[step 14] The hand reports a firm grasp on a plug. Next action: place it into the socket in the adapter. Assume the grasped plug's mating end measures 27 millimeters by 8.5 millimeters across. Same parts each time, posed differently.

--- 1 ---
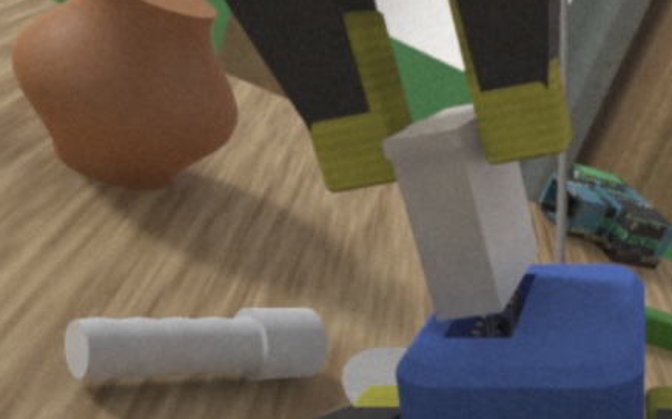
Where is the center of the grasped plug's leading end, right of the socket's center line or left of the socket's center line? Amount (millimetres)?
0.0 mm

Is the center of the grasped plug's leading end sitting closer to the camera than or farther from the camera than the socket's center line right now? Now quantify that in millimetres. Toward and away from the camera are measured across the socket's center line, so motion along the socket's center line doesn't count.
0.0 mm

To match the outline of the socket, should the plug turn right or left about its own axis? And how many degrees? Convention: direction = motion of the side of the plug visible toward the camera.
3 deg right

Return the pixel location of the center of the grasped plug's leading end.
(493, 284)

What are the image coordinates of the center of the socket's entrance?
(494, 302)

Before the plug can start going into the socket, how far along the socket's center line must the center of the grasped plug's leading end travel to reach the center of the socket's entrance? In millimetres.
2.7 mm

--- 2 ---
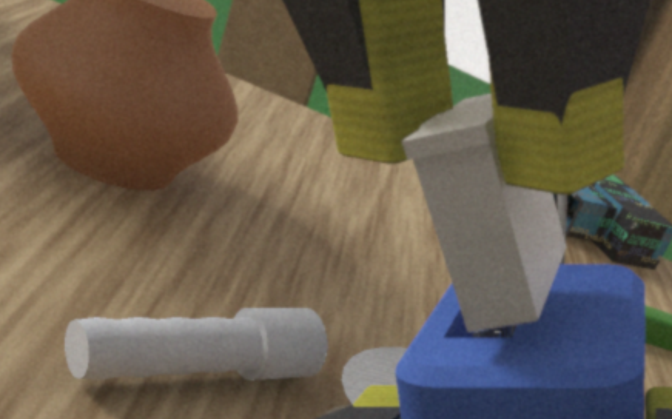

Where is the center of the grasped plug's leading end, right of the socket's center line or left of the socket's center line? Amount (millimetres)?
3.9 mm right

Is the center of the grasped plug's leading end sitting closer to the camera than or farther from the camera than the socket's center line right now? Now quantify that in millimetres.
8.4 mm closer

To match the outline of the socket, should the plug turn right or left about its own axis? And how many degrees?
2 deg right

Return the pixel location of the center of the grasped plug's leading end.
(522, 287)

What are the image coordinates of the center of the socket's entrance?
(494, 302)

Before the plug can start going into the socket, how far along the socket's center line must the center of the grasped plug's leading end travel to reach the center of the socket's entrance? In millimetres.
4.8 mm

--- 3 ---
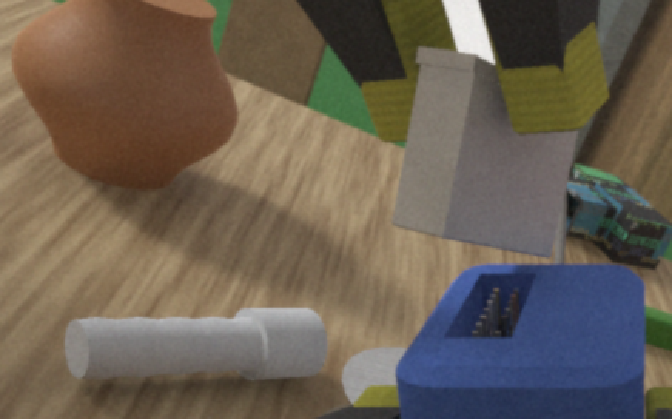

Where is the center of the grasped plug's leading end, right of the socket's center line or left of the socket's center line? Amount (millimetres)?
1.7 mm left

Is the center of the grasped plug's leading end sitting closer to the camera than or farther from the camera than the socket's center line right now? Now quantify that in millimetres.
6.0 mm farther

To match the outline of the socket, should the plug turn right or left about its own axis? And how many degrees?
27 deg right

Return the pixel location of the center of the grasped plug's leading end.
(477, 243)

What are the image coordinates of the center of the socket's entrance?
(494, 302)

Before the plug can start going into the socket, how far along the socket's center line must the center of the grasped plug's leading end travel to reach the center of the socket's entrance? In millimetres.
7.0 mm

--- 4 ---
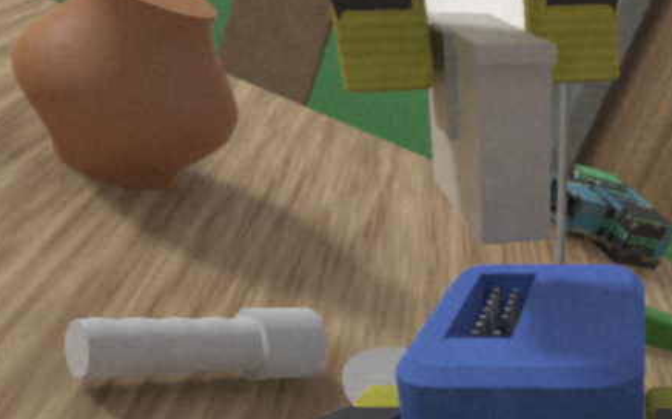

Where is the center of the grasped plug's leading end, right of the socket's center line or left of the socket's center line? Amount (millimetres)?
0.0 mm

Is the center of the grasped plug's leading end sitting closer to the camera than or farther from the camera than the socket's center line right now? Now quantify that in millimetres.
0.1 mm farther

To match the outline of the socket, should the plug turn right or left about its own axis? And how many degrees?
24 deg left

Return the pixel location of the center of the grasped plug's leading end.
(487, 208)

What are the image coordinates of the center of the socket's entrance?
(494, 302)

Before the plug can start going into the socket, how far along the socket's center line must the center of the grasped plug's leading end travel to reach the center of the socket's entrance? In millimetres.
13.2 mm
